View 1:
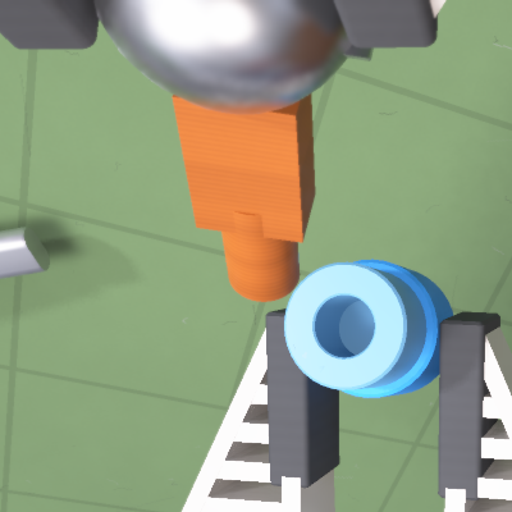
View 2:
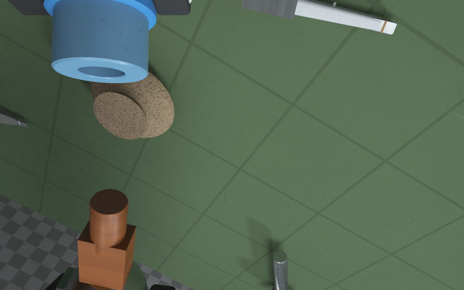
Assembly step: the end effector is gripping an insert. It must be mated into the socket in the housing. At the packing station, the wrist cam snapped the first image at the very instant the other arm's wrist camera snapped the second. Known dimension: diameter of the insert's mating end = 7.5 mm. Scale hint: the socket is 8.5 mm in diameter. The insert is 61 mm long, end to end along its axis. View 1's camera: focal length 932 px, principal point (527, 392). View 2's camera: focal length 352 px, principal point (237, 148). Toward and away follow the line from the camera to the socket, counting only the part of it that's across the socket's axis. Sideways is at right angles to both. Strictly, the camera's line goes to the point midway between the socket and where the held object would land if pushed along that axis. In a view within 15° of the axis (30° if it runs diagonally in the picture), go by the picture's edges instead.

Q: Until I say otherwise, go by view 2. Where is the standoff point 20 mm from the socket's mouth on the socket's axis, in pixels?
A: (99, 176)
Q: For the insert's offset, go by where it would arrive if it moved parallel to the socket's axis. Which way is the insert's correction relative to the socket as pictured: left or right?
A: Left
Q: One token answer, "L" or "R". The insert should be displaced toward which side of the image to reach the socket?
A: L
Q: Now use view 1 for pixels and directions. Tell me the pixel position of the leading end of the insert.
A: (264, 276)
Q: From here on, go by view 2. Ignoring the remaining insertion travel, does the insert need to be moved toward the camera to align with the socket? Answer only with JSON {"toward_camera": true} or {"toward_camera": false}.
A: {"toward_camera": true}
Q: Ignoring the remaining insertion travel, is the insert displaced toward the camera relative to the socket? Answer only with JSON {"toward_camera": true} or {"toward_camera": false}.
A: {"toward_camera": false}
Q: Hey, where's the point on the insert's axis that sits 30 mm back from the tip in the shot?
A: (106, 284)
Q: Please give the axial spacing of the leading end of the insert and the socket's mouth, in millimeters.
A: 25.2 mm
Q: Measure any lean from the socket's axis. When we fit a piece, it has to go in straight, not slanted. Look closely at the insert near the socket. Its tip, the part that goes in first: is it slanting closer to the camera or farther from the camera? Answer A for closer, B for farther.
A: A
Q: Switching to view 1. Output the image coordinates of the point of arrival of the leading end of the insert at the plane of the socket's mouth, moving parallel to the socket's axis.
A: (343, 292)
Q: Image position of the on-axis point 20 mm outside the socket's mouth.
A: (284, 320)
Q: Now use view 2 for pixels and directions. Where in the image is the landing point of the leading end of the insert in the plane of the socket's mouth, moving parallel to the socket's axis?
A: (111, 78)
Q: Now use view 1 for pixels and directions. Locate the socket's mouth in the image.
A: (344, 326)
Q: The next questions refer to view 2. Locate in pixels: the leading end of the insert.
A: (109, 201)
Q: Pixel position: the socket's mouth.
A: (101, 73)
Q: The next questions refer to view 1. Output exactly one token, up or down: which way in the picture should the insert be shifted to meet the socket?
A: down
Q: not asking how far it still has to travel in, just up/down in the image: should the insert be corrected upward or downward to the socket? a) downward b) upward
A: a
